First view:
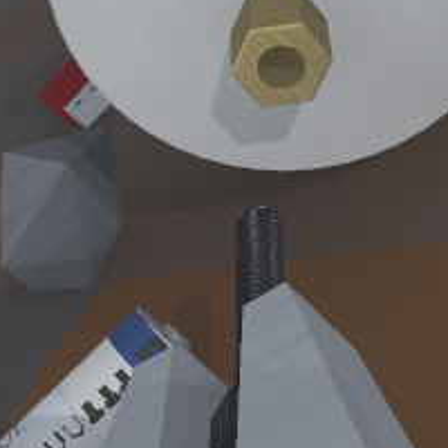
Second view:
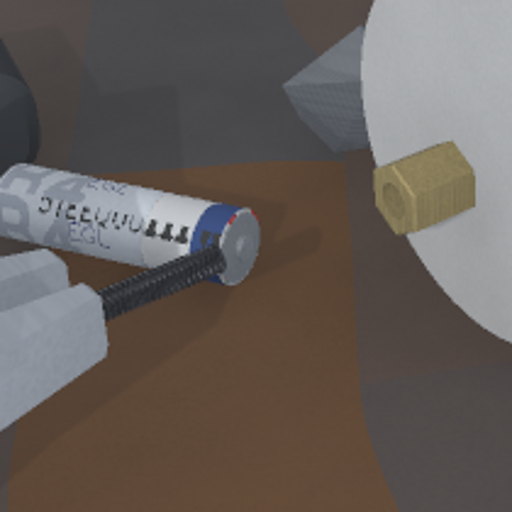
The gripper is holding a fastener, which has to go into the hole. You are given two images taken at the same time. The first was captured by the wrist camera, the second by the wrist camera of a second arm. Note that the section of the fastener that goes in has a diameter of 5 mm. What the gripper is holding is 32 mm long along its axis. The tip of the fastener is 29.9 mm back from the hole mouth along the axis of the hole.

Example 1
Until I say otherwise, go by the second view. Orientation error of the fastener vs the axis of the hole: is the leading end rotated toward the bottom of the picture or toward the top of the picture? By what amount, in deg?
0 degrees
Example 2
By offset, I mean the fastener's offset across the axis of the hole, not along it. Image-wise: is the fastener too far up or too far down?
Too far up
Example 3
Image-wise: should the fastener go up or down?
Down
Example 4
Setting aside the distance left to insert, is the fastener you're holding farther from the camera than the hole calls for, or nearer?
Farther
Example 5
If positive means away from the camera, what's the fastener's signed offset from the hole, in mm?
+3.5 mm
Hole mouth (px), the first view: (281, 67)
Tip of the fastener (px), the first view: (258, 221)
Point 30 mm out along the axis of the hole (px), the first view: (290, 201)
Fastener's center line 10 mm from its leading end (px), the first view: (260, 281)
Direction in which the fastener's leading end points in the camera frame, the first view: [0.00, -0.40, 0.92]
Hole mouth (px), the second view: (393, 201)
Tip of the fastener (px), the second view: (219, 257)
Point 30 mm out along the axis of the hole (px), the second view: (232, 268)
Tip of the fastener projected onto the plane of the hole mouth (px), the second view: (378, 191)
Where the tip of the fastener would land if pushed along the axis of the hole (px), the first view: (255, 85)
